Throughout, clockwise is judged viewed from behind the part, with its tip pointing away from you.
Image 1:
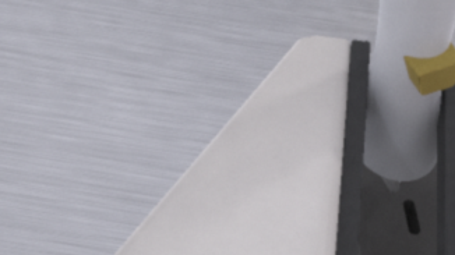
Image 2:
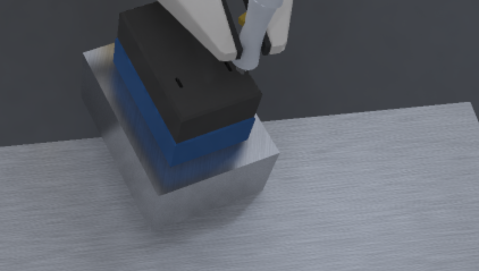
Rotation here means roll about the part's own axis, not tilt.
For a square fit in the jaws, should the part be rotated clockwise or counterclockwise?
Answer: Clockwise

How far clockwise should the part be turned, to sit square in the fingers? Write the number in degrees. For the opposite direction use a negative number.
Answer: 30.1

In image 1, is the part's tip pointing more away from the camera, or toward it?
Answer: Away
